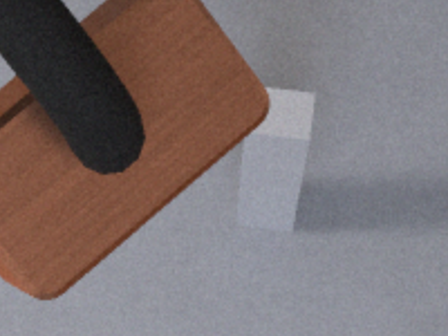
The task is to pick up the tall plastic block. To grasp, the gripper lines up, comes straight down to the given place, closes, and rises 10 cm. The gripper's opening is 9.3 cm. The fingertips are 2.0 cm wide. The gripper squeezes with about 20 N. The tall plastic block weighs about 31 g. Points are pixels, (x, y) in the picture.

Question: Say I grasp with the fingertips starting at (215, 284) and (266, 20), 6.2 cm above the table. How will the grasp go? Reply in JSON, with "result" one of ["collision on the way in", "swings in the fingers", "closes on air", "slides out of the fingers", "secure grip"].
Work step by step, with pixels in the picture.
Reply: Way in: clear.
The fingers overlap it by 4.9 cm from their tips.
Width at the pads: 1.5 cm
Once gripped, the pads press on it head-on.
Weight: about 31 g
Center of mass: (272, 163), 0.7 cm horizontally from the middle of where it's gripped
The pads can hold that.
Answer: {"result": "secure grip"}
